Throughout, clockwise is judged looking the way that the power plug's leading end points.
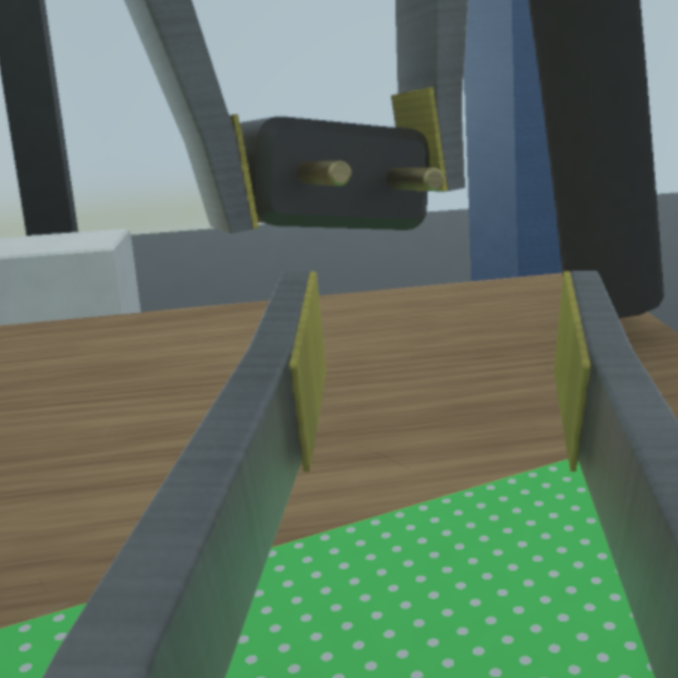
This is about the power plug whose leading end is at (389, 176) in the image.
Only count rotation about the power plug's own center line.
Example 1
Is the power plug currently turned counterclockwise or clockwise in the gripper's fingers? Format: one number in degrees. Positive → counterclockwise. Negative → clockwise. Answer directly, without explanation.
+12.9
